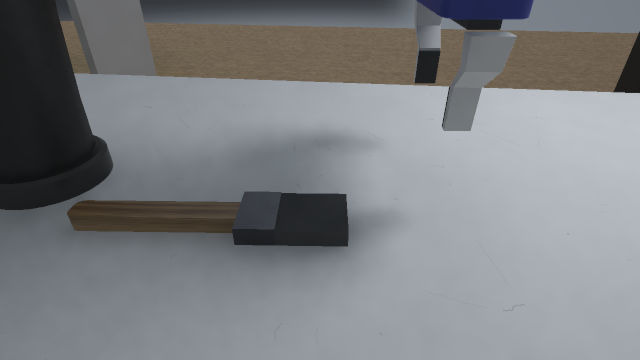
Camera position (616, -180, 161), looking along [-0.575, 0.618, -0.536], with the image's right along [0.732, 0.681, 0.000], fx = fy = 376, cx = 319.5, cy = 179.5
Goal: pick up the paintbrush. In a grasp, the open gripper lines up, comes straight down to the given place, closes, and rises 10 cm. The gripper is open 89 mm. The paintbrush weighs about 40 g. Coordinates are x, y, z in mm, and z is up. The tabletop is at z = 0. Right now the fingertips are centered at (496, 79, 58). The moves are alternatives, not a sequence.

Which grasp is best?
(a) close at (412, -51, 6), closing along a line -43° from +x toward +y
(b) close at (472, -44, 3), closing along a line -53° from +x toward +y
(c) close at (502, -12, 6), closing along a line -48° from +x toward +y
(b)

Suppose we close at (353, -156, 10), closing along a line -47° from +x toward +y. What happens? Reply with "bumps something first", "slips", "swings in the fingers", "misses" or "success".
misses

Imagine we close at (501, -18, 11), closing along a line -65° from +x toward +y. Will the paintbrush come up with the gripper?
No.

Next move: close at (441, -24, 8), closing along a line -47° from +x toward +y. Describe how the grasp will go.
A finger hits the paintbrush on the way in.
